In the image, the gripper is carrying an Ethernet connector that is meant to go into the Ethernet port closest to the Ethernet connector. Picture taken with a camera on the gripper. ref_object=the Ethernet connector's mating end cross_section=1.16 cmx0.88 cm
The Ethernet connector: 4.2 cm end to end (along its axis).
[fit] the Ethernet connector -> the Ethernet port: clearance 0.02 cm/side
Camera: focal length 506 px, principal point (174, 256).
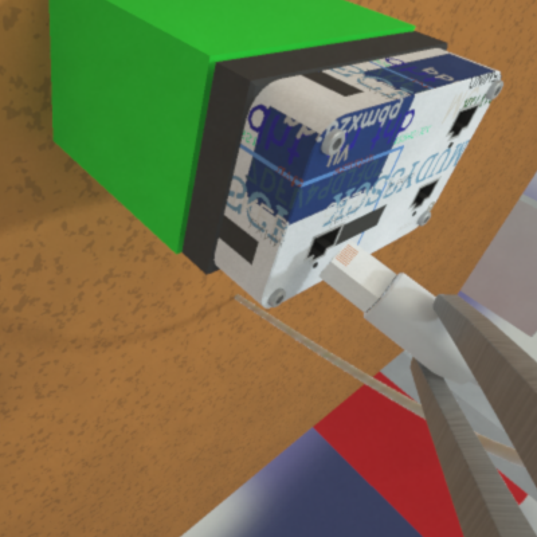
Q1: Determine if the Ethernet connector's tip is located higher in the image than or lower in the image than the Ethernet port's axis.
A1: Lower
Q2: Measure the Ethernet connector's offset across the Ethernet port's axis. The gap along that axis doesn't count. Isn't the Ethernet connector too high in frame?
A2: No
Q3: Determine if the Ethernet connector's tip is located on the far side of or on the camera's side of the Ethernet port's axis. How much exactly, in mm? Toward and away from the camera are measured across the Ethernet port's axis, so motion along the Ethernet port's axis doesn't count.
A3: Camera's side, 2.7 mm
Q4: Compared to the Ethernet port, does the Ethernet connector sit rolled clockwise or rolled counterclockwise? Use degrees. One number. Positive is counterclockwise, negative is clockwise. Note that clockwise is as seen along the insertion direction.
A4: 3
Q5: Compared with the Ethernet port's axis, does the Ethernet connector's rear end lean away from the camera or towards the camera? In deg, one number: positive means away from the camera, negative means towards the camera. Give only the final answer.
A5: 18
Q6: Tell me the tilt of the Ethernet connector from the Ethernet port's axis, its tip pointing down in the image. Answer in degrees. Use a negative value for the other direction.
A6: -2
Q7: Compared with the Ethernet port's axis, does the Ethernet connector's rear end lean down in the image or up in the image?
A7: Down
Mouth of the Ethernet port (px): (324, 241)
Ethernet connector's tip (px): (333, 257)
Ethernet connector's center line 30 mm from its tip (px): (432, 333)
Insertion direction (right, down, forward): [-0.61, -0.57, 0.55]
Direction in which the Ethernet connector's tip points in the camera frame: [-0.73, -0.63, 0.26]
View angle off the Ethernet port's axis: 68°
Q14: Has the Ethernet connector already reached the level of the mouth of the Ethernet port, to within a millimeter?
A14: No
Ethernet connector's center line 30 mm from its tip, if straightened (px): (435, 331)
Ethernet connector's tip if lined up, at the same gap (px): (341, 253)
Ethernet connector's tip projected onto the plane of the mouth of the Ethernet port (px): (316, 245)
